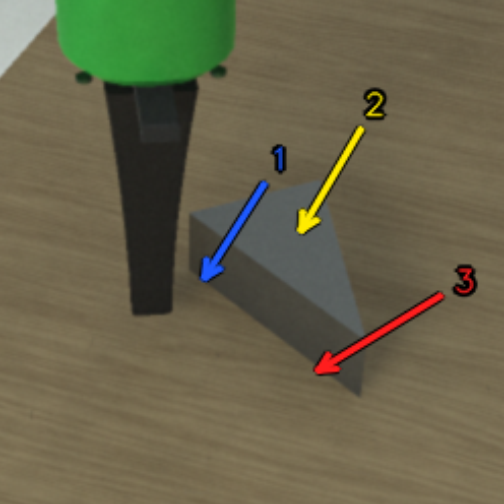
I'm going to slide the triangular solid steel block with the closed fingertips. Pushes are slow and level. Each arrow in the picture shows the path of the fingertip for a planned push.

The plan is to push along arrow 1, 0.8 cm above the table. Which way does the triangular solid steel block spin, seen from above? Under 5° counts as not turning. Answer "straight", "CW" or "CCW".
CCW
